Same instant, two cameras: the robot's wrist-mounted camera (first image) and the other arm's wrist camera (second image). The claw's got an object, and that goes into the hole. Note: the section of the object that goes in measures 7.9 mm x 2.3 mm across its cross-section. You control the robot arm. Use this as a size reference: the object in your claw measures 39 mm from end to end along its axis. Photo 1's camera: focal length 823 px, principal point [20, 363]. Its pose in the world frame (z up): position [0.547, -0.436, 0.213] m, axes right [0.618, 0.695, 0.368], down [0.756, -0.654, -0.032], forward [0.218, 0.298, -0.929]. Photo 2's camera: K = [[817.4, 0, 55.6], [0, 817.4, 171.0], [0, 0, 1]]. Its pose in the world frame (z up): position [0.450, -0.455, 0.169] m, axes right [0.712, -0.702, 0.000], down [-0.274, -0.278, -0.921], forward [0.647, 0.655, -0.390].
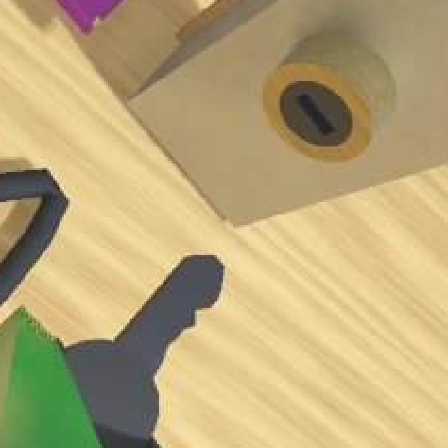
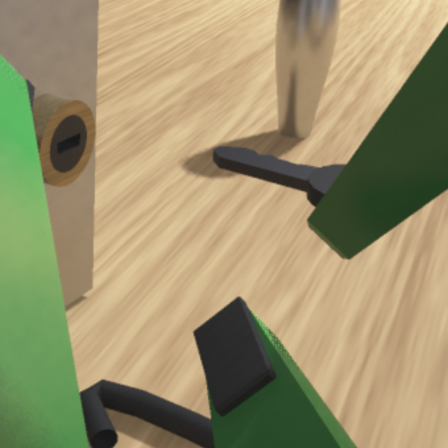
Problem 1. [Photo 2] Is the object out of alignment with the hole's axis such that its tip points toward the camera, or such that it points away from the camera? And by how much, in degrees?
away, 1 degree
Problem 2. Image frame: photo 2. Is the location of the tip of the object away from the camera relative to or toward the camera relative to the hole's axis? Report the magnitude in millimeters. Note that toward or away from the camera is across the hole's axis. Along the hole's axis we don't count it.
toward, 3.2 mm
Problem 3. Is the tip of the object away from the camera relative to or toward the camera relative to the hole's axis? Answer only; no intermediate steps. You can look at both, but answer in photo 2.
toward
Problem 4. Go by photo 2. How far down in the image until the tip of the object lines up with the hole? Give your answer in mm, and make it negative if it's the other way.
6.6
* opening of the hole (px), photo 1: [314, 114]
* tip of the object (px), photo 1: [215, 261]
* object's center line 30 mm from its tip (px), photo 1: [95, 406]
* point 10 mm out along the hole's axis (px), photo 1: [283, 152]
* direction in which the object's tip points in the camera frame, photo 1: [0.63, -0.72, 0.28]
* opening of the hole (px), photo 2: [68, 143]
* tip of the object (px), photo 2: [215, 153]
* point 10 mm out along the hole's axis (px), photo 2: [103, 153]
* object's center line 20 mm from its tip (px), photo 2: [309, 178]
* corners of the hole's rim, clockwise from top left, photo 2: [57, 143], [79, 133], [79, 144], [57, 155]
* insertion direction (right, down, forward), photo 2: [-0.77, -0.25, 0.58]
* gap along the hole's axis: 38.2 mm
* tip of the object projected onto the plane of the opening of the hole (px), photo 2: [68, 114]
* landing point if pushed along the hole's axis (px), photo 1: [345, 100]
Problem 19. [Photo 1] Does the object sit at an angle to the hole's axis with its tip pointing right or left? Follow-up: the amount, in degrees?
right, 1 degree
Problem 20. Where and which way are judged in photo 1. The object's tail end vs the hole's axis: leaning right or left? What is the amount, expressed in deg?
left, 1 degree
